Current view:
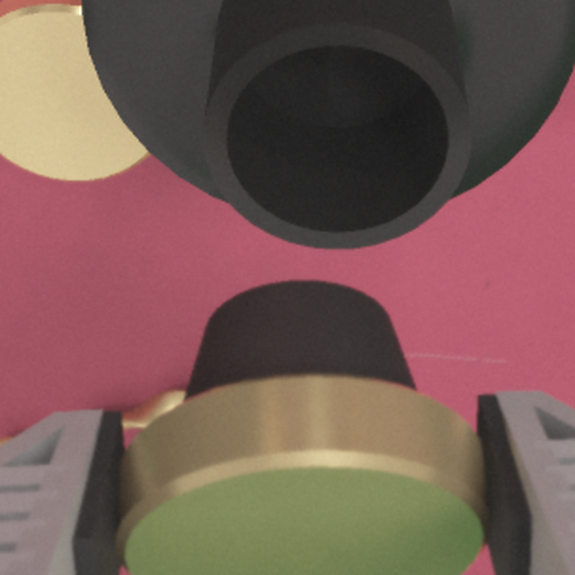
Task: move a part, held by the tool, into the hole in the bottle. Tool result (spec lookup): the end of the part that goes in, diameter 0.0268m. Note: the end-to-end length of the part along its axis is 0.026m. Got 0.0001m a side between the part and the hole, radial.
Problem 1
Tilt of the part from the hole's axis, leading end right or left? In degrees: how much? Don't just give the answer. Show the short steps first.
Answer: Leading end at [299, 335]
20 mm back along its center line: [304, 497]
If it were straight, that would be at [296, 467]
The difference has a component of 8.1 px right
At about 9.92 px/mm, that's 8.1 / 9.92 = 0.8 mm
Its tail end leans asin(0.8 / 20) = 2° that way, so its leading end points left
Answer: Left, 2°
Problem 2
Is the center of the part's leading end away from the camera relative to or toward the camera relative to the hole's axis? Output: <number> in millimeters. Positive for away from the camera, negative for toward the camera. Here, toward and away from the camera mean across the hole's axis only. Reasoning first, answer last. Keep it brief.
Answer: Leading end at [299, 335], hole at [338, 143]
Gap along the axis ≈ 23.8 mm
Pushed straight in, it lands at [302, 210]
Its miss has a component of 67.8 px away from the camera
Scale that way ≈ 6.68 px/mm
Offset = 67.8 / 6.68 = 10.1 mm
Answer: 10.1
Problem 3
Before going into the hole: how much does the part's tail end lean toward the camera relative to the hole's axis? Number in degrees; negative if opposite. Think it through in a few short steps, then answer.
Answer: Leading end at [299, 335]
20 mm back along its center line: [304, 497]
If it were straight, that would be at [296, 467]
The difference has a component of 35.4 px away from the camera
At about 6.85 px/mm, that's 35.4 / 6.85 = 5.2 mm
Its tail end leans asin(5.2 / 20) = 15° that way, so its leading end points toward the camera
Answer: -15
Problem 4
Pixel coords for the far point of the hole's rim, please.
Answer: [336, 232]
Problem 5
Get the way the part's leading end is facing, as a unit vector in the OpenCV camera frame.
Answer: [-0.08, -0.78, 0.62]
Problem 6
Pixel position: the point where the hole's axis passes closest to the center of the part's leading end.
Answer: [340, 263]
